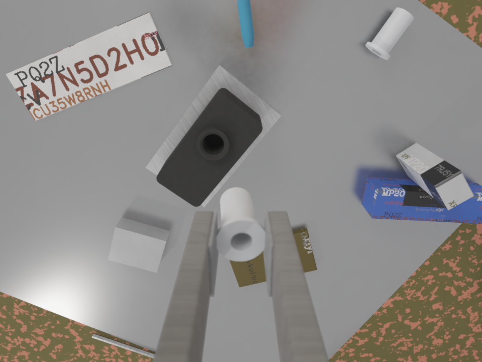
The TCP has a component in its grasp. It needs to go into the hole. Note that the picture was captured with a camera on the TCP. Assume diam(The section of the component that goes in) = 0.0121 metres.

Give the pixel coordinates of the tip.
[235, 201]
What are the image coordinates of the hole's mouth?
[213, 145]
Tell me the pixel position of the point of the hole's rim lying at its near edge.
[214, 134]
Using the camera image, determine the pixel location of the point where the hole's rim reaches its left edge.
[202, 143]
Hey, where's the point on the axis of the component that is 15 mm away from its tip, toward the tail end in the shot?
[239, 223]
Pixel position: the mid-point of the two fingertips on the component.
[240, 232]
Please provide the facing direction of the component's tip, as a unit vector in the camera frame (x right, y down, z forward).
[-0.08, -0.46, 0.88]
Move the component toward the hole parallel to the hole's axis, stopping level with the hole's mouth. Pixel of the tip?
[237, 141]
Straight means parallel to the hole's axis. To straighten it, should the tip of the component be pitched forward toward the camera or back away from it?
The tip should be pitched back away from the camera.
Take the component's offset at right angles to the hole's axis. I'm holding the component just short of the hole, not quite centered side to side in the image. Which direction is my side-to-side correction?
Leftward.
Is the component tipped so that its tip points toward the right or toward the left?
Its tip points toward the left.
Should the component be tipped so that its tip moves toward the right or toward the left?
Its tip should move toward the right.
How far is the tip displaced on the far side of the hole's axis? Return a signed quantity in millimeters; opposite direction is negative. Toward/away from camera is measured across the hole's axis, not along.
-5
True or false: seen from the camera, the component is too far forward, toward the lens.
True
